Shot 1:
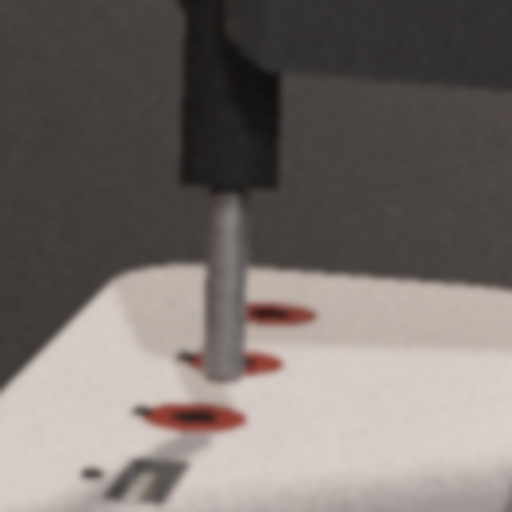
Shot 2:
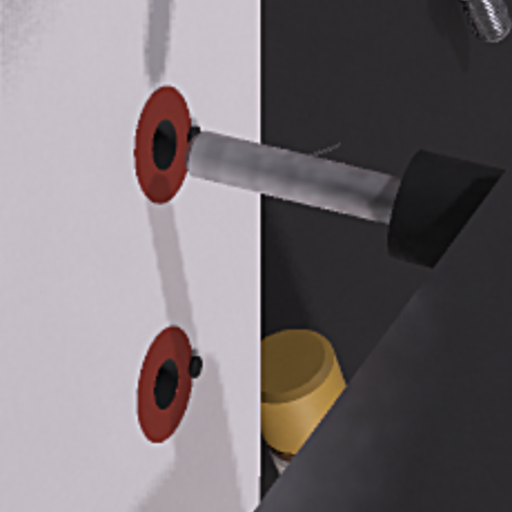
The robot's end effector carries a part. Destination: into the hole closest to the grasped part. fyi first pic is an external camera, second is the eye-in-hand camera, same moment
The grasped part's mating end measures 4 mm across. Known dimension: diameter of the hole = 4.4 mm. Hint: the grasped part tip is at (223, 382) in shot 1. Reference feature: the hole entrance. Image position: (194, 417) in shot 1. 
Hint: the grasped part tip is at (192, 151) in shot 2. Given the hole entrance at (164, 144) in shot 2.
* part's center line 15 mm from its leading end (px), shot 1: (227, 220)
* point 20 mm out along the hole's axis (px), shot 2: (401, 159)
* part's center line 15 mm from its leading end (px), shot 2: (372, 195)
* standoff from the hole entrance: 3.6 mm
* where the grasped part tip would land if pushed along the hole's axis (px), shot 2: (148, 149)
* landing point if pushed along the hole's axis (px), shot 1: (222, 420)
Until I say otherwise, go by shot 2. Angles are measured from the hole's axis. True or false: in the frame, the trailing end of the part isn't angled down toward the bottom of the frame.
False
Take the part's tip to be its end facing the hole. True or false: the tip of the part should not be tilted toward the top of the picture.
True
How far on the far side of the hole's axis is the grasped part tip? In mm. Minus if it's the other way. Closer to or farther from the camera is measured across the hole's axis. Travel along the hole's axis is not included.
-2.7
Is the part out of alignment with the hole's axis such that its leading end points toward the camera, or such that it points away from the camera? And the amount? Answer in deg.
4° toward
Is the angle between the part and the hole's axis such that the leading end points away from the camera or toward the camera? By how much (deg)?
4° toward
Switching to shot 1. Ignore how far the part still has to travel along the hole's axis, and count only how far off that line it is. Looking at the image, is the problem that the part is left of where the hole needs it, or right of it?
It's right of it.
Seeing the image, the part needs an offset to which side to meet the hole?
The left
